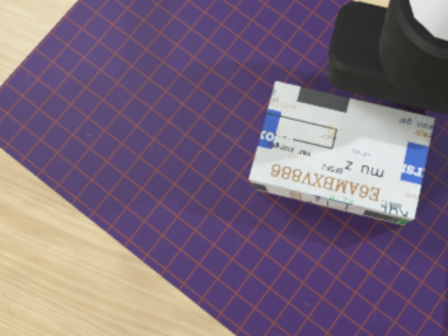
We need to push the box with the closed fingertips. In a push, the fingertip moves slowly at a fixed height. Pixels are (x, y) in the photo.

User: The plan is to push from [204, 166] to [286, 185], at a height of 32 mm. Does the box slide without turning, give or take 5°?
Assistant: No
